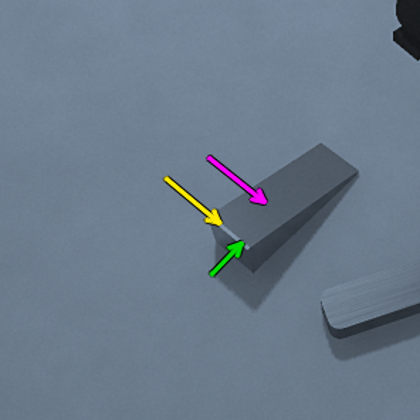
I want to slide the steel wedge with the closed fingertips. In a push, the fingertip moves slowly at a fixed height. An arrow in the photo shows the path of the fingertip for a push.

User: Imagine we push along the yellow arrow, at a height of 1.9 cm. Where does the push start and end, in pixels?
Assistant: From (166, 178) to (219, 222)

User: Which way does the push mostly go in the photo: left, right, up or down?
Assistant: right

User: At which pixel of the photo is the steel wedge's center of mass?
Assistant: (273, 211)

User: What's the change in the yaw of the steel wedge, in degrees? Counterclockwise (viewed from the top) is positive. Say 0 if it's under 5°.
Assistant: 8
